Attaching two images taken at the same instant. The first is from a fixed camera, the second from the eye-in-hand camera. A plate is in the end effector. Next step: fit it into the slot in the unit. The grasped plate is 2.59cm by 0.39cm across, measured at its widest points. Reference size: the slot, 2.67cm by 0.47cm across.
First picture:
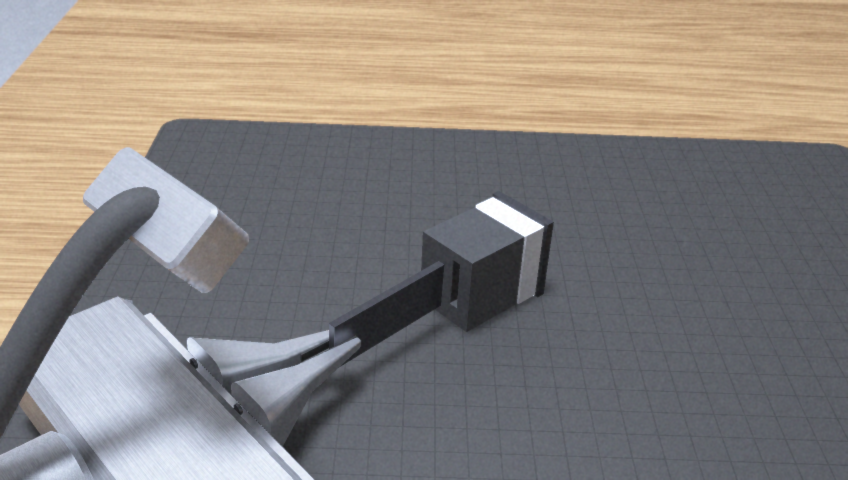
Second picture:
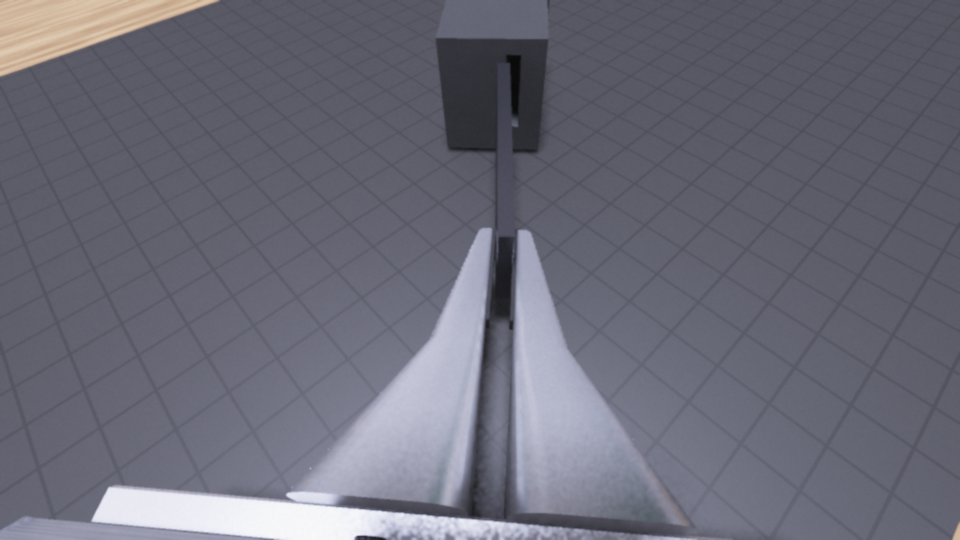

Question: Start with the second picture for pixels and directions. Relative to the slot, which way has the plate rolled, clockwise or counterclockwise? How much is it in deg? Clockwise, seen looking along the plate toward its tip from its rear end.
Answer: 1.4° clockwise

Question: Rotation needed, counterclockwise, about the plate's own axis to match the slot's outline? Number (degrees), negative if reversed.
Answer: 1.4

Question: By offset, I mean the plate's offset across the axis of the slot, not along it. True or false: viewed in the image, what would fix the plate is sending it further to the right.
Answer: True

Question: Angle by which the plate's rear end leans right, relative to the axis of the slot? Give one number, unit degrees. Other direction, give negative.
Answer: 3.3

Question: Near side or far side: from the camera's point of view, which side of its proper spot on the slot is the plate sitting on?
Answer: Near side

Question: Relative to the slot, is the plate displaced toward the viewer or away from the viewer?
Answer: Toward the viewer
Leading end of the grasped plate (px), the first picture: (440, 283)
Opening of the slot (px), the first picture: (454, 284)
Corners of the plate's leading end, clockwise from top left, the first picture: (438, 260), (444, 264), (441, 305), (435, 301)
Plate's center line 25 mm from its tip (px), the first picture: (404, 304)
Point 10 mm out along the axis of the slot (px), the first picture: (440, 291)
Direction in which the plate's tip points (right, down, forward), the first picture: [0.70, -0.38, 0.60]
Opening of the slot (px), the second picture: (512, 93)
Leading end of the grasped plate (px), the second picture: (502, 99)
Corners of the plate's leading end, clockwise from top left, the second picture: (497, 62), (509, 62), (506, 131), (495, 131)
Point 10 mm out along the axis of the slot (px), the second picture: (511, 110)
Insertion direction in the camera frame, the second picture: [0.08, -0.81, 0.59]
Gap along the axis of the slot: 7.2 mm
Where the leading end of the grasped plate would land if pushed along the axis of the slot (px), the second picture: (503, 87)
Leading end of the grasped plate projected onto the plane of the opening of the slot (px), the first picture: (450, 278)

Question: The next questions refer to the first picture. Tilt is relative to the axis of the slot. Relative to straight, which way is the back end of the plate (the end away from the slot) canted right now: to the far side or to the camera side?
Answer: Camera side

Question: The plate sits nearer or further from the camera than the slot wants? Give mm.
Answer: Further, 0.8 mm.

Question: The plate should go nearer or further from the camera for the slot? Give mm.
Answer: Nearer, 0.8 mm.
